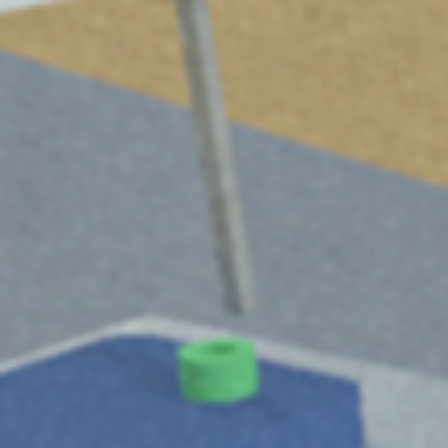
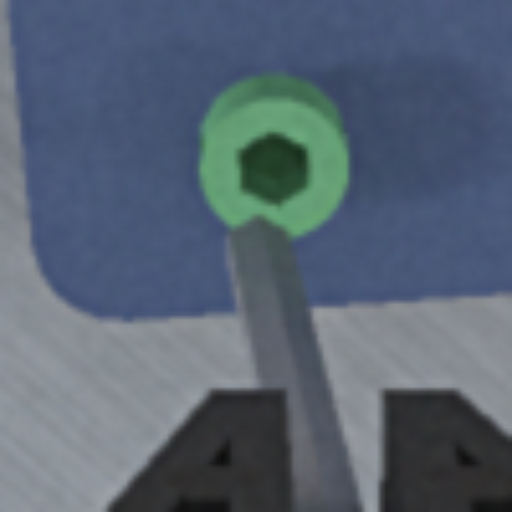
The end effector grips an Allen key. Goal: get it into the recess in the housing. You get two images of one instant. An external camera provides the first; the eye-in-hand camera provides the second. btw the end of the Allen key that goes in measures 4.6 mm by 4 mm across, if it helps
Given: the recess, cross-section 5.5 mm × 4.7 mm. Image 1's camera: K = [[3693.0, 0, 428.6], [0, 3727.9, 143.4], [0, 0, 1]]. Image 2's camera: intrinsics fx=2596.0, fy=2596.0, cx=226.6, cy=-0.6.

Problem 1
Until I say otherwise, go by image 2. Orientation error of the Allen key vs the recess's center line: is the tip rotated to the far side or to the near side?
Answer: far side

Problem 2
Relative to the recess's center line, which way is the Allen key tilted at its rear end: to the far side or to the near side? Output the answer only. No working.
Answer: near side

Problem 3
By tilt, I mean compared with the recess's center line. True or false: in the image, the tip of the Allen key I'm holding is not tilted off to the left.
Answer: False

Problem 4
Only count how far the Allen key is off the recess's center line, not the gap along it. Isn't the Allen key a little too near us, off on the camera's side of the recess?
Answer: No
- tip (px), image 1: (241, 310)
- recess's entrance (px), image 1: (216, 349)
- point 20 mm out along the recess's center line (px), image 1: (201, 200)
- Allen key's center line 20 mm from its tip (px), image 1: (216, 162)
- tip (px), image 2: (258, 245)
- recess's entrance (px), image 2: (274, 169)
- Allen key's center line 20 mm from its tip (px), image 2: (283, 357)
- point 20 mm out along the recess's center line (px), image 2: (280, 280)
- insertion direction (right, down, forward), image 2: [0.00, -0.27, 0.96]
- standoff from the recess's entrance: 4.5 mm
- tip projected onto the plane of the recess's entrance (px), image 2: (257, 222)
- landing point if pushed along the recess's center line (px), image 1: (244, 343)
